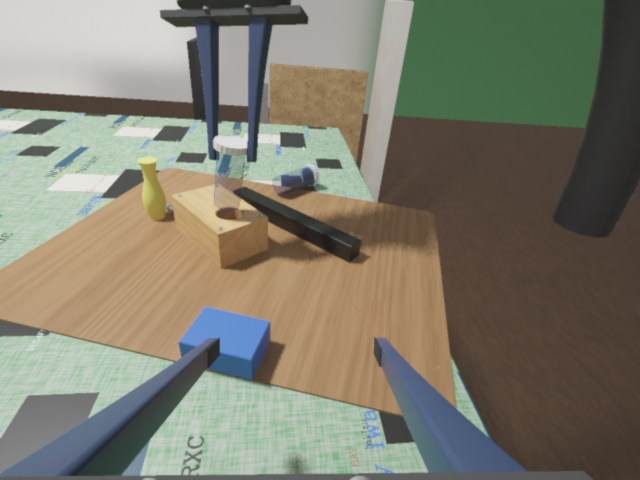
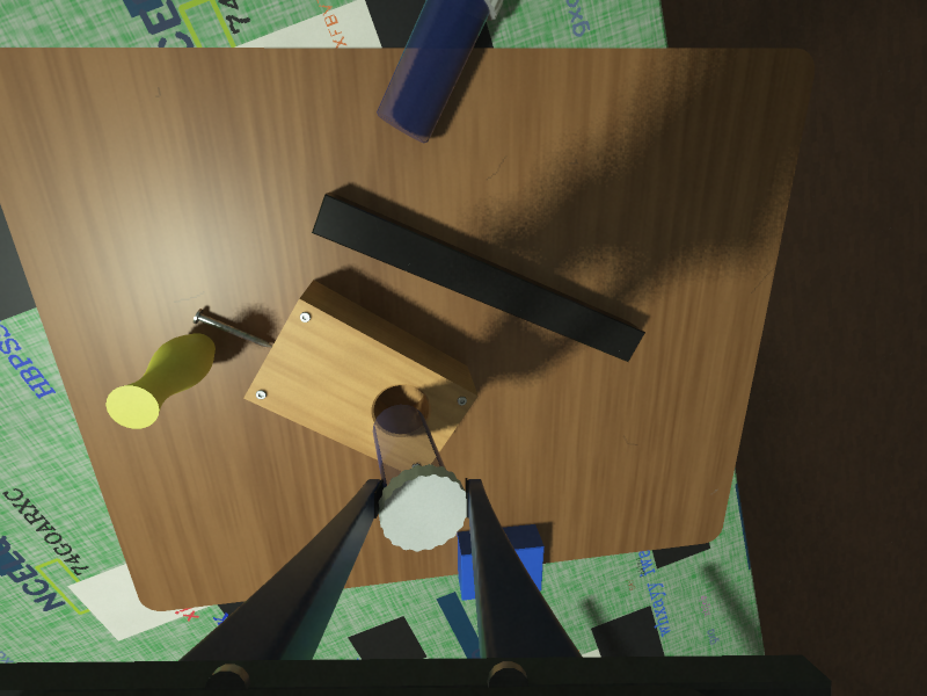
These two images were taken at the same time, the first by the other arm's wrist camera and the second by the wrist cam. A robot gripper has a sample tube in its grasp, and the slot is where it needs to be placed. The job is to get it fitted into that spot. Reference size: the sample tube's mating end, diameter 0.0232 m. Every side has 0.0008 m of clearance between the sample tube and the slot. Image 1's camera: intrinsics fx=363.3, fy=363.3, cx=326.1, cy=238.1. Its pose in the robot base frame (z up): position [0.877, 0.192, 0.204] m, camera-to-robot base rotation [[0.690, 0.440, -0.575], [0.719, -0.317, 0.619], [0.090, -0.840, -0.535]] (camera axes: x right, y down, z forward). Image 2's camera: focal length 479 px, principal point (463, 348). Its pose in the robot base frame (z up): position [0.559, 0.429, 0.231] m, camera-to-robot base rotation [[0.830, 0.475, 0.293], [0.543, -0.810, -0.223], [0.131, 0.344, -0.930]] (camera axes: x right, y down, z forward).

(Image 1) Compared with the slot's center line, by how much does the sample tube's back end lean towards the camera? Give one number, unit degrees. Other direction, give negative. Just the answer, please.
+2
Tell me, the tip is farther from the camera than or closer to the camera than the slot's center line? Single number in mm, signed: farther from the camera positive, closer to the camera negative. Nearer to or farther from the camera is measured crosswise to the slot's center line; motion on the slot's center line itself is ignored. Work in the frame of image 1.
-2
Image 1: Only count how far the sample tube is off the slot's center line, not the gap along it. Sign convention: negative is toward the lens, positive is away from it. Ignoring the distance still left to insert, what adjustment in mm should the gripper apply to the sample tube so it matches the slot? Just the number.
2
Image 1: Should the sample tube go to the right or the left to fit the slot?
It should go to the right.
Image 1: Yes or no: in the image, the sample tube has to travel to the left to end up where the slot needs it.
No
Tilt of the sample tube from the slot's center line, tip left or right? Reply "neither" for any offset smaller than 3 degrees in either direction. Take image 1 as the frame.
left
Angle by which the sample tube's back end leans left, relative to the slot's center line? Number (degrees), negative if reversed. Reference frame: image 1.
-7
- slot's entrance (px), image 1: (229, 212)
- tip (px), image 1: (226, 204)
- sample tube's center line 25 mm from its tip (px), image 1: (228, 179)
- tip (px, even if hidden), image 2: (399, 427)
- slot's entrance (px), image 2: (401, 411)
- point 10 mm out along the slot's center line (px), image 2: (401, 422)
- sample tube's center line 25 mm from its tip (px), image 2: (408, 457)
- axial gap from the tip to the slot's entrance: 10 mm
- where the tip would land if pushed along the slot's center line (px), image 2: (399, 417)
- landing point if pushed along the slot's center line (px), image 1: (227, 214)
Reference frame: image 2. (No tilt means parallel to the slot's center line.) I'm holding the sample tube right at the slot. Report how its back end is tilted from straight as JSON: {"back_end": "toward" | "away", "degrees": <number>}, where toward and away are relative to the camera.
{"back_end": "toward", "degrees": 2}
